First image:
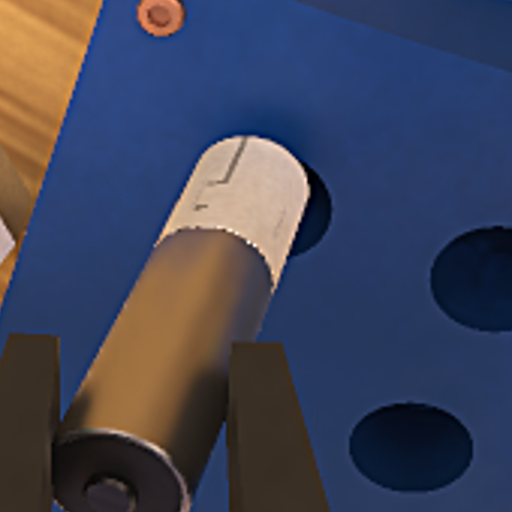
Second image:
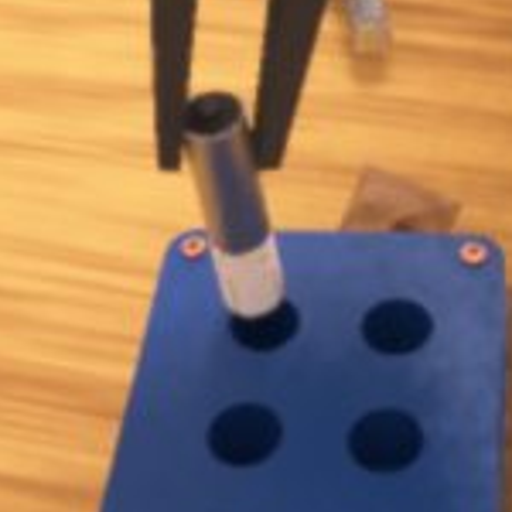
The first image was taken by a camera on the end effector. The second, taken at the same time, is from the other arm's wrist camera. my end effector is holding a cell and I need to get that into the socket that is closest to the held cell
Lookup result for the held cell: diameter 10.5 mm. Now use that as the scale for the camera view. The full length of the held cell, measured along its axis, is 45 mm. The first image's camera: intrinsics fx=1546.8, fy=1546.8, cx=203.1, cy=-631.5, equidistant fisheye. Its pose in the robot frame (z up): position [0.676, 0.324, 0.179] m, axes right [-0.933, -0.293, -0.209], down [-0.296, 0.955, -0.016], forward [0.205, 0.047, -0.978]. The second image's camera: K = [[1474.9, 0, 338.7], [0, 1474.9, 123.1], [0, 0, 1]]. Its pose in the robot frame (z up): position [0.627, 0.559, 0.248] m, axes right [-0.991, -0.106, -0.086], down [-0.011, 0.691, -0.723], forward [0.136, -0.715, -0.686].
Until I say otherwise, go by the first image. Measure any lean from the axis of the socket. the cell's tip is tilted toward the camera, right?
yes

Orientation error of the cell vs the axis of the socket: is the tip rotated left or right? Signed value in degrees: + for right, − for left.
1

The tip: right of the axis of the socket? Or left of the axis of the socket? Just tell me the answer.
left

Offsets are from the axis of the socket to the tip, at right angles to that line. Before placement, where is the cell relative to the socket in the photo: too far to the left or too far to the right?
It's too far to the left.

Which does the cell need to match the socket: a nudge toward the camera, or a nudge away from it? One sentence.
It needs a nudge away from the camera.

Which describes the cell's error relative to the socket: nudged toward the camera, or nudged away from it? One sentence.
It's nudged toward the camera.

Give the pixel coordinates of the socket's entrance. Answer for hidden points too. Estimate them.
(266, 206)

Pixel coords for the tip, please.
(252, 183)

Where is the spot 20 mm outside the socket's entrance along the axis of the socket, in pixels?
(223, 319)

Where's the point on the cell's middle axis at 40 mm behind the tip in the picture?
(129, 453)

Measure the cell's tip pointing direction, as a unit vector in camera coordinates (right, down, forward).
[0.24, -0.01, 0.97]

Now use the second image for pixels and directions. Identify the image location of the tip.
(254, 292)

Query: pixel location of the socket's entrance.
(264, 322)

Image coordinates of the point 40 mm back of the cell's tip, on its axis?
(215, 130)

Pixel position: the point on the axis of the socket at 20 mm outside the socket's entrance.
(249, 245)

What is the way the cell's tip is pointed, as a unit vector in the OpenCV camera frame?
[0.11, 0.70, 0.71]

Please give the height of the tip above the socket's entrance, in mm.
3 mm

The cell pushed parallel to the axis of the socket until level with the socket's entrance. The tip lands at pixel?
(256, 304)

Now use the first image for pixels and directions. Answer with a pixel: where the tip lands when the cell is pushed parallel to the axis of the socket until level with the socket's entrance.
(258, 166)

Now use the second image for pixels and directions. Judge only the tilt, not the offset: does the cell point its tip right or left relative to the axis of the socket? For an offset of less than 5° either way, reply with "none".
none

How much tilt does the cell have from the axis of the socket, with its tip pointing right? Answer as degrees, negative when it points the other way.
1
